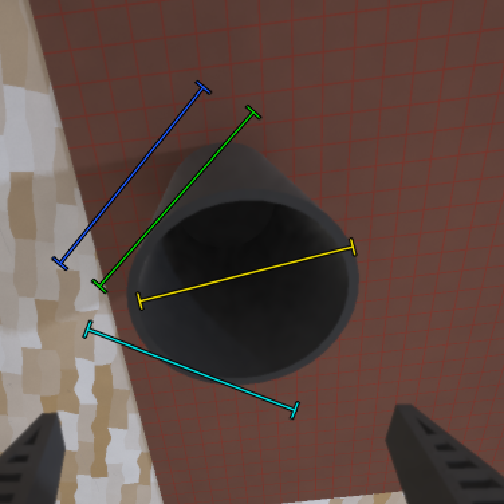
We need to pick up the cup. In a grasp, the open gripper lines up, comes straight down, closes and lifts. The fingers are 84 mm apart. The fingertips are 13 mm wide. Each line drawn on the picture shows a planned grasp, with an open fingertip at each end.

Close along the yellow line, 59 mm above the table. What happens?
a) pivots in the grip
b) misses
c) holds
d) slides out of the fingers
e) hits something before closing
c
